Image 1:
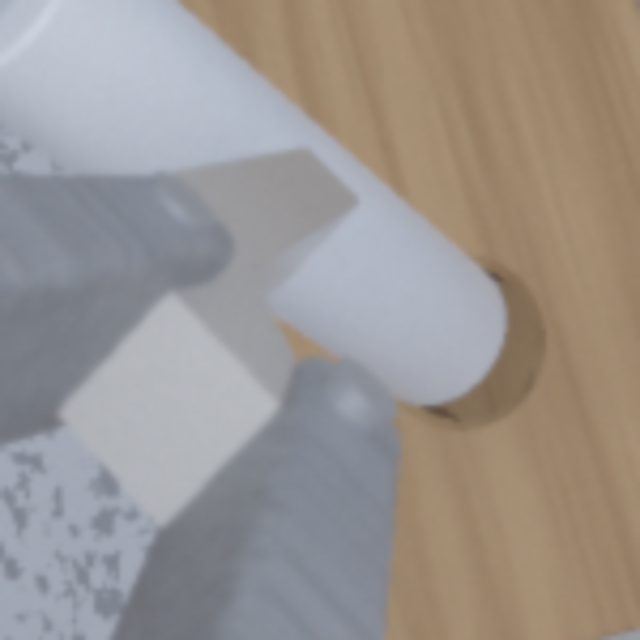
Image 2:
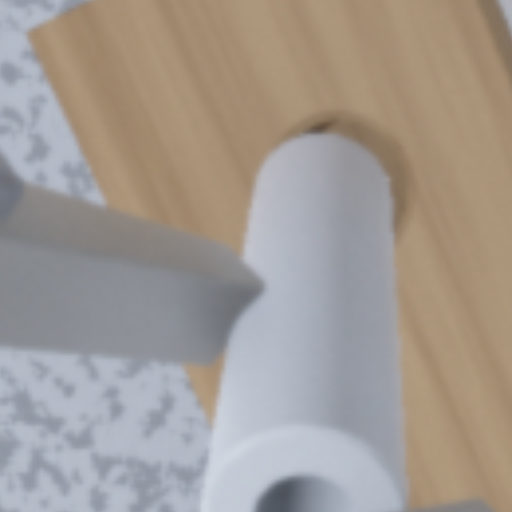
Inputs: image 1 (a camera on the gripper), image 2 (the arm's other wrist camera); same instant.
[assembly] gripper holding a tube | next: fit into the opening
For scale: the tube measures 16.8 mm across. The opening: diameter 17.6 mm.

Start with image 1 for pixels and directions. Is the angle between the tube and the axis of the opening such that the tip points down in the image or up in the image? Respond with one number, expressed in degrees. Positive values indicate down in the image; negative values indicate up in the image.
10.6
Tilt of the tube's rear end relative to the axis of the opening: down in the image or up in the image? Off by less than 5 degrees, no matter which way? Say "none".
up
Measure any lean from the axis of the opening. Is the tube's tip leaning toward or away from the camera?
It's leaning toward the camera.
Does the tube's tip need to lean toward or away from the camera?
It needs to lean away from the camera.
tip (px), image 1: (435, 331)
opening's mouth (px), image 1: (458, 341)
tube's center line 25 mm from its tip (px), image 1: (316, 238)
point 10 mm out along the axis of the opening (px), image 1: (434, 332)
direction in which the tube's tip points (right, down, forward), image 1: [0.53, 0.46, 0.71]
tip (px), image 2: (322, 199)
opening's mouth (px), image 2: (339, 190)
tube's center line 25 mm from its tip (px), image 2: (318, 280)
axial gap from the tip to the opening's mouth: 9 mm
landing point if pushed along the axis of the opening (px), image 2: (341, 192)
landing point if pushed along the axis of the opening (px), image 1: (457, 339)
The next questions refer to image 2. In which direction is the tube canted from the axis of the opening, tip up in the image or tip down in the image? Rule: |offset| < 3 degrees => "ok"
up
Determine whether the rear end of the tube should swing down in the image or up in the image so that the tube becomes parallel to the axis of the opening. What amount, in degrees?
18.4 degrees up
